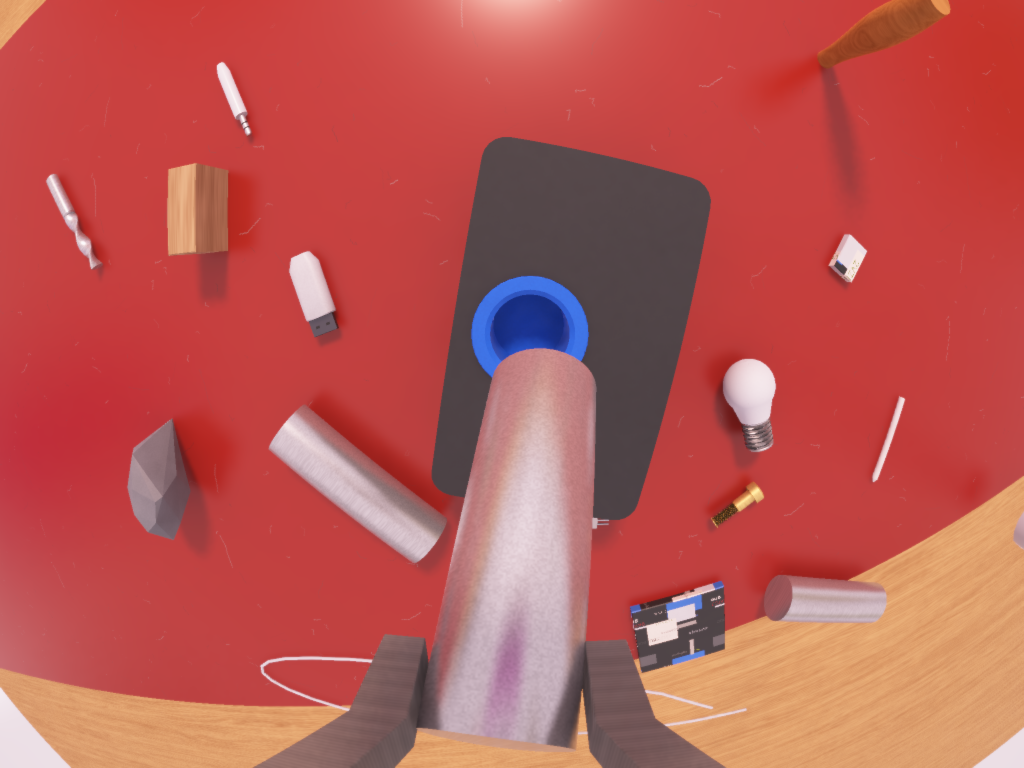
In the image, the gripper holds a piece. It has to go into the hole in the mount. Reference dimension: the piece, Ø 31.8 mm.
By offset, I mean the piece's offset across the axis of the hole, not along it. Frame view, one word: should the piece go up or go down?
up
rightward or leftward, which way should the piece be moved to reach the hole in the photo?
leftward
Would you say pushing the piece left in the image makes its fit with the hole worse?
No
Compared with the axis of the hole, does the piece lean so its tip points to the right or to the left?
Right
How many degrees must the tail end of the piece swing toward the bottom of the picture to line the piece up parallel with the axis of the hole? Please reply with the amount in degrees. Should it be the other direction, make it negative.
-29
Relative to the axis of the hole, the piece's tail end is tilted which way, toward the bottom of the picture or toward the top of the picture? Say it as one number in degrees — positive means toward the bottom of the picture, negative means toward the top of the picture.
29
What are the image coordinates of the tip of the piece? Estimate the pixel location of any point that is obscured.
(543, 388)
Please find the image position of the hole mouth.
(530, 335)
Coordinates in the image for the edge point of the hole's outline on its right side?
(570, 335)
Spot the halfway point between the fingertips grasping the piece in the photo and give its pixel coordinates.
(504, 658)
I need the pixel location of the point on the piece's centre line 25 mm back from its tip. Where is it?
(535, 454)
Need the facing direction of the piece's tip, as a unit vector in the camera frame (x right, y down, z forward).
[0.13, -0.70, 0.71]
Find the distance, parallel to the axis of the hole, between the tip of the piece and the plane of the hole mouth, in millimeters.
Unclear when looking along the axis: about 44 to 65 mm. A look from the side would settle it.
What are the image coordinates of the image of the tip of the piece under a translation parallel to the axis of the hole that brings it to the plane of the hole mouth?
(537, 355)
